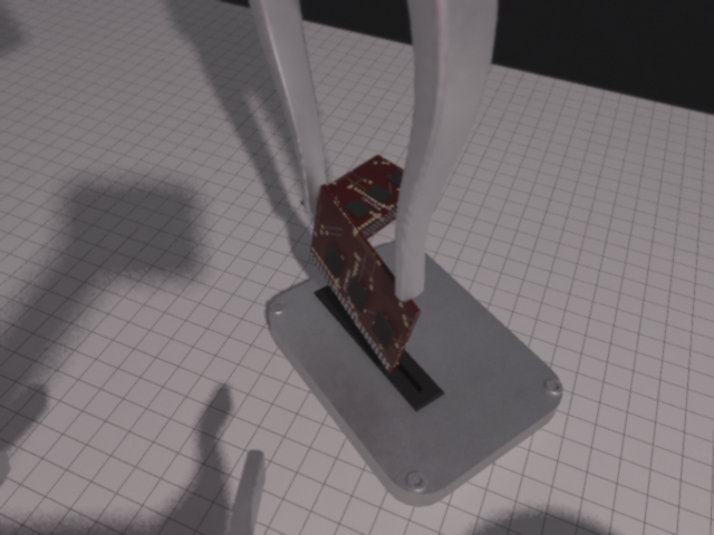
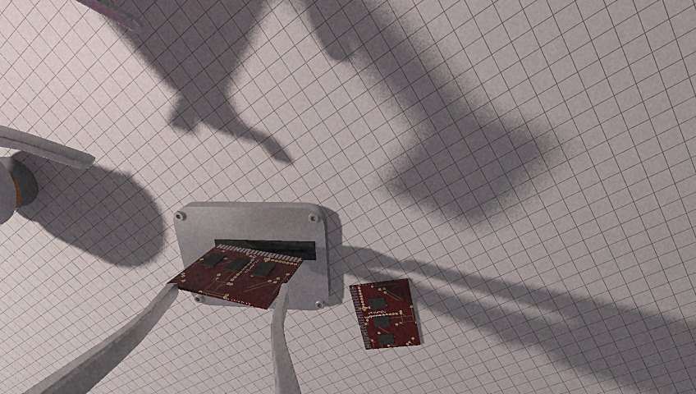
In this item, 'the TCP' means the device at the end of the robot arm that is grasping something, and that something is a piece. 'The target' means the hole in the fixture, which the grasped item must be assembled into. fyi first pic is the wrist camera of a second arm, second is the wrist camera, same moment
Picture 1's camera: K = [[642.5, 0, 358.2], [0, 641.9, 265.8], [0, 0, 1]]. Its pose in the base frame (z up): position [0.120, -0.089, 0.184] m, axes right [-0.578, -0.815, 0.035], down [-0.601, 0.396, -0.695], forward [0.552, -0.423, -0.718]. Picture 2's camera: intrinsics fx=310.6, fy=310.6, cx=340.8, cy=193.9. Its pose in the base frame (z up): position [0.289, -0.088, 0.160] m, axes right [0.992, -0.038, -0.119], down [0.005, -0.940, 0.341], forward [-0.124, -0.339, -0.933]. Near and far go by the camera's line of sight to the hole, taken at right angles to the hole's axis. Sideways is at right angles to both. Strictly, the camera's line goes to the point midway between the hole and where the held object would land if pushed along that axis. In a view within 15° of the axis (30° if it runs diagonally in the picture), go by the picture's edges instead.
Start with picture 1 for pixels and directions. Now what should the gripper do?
Tilt the piece's rear end 7° left and 8° to the far side, pivoting on its leading end. Turn it 2° counterclockwise, as seen from its rear end. Shift the piece 9 mm right and 2 mm to the far side. Then slide it straight in.
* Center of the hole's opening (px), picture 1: [375, 338]
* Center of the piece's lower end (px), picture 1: [349, 311]
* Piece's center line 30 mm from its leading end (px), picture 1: [364, 256]
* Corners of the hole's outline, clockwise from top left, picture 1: [332, 294], [336, 291], [423, 387], [418, 390]
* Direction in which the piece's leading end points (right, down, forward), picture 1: [-0.16, 0.58, 0.80]
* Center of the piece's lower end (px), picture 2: [259, 251]
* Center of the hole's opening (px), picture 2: [264, 250]
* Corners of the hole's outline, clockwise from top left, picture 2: [223, 247], [306, 250], [306, 253], [223, 250]
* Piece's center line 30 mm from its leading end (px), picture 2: [222, 287]
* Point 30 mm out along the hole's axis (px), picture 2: [242, 282]
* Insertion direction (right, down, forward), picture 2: [0.12, -0.34, 0.93]
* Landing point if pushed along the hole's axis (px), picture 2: [269, 237]
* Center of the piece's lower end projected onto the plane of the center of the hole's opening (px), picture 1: [348, 341]
